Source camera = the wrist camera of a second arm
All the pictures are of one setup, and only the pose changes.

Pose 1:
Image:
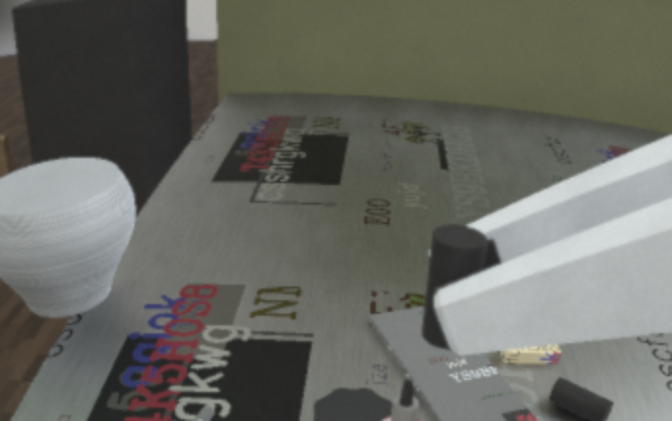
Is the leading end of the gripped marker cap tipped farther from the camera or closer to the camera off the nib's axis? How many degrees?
Closer, 0.4 deg

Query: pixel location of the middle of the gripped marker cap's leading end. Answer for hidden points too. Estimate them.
(446, 336)

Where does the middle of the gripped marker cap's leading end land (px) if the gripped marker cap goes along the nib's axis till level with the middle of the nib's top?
(439, 384)

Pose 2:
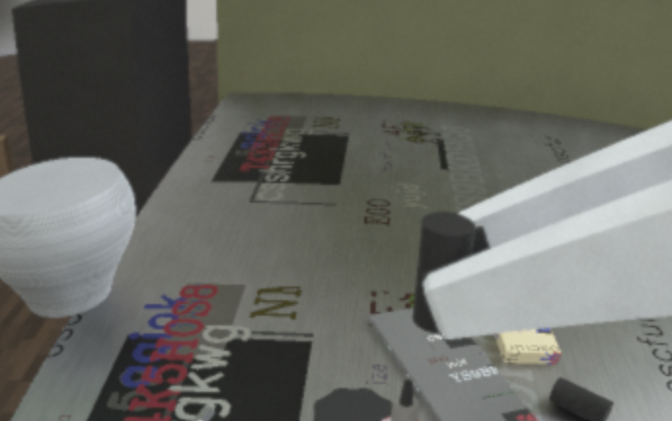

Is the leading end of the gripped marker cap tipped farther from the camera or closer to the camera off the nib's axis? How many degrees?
Farther, 1.6 deg

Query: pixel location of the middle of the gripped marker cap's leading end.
(436, 320)

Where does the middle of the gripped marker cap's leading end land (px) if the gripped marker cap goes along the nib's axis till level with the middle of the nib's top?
(430, 370)

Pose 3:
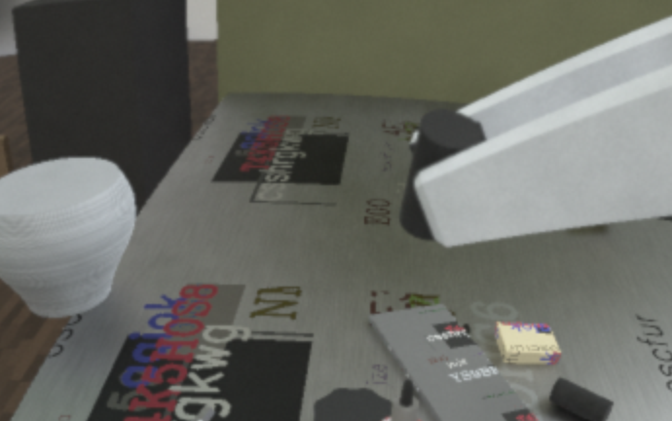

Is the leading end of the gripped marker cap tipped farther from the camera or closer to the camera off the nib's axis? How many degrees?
Farther, 20.4 deg

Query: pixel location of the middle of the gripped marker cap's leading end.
(425, 221)

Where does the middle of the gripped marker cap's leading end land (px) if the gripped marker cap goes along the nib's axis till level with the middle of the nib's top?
(408, 378)

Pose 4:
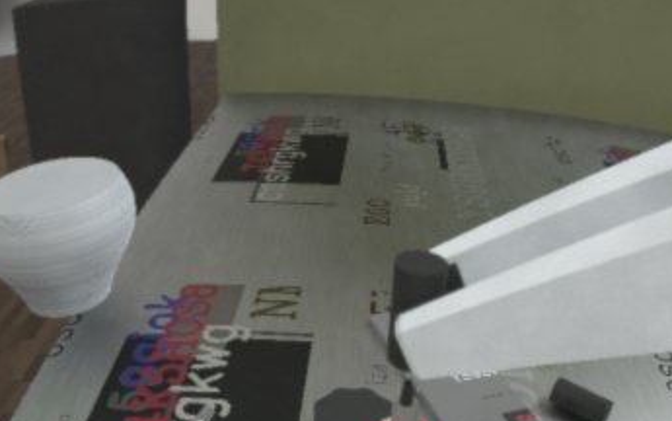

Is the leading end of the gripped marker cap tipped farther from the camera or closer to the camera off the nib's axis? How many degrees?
0.0 deg

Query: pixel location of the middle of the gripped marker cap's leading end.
(410, 358)

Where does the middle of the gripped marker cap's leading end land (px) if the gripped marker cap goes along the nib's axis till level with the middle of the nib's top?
(408, 382)

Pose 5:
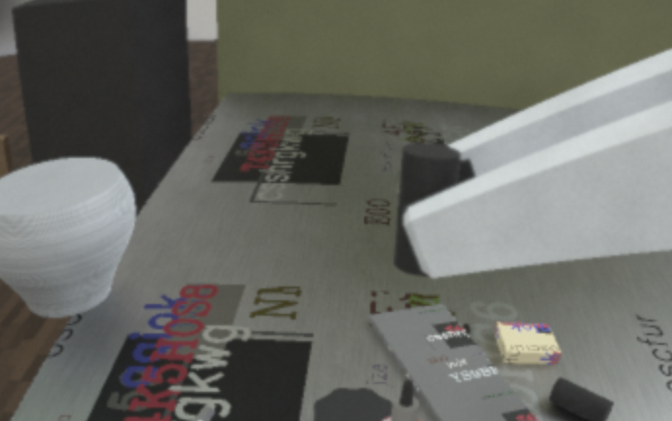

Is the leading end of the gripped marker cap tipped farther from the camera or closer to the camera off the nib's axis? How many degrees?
Closer, 4.0 deg

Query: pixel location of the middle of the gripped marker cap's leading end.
(420, 265)

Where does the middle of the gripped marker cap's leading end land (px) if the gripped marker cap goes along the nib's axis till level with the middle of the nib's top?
(407, 385)

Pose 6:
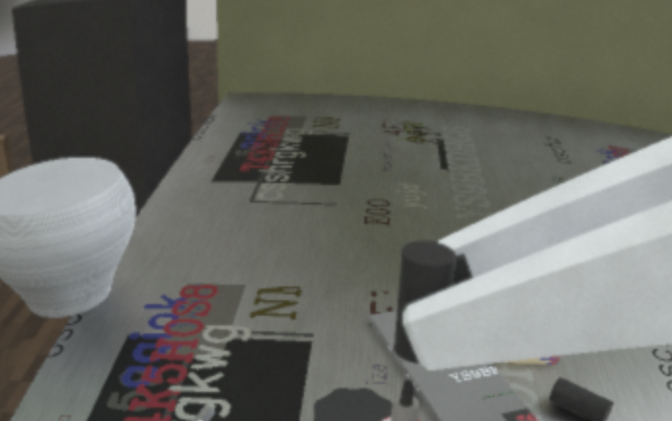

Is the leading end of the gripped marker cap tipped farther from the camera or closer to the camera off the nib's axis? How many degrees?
Farther, 0.3 deg

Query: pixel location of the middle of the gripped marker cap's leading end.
(418, 349)

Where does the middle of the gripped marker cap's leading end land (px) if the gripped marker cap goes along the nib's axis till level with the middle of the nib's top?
(414, 382)
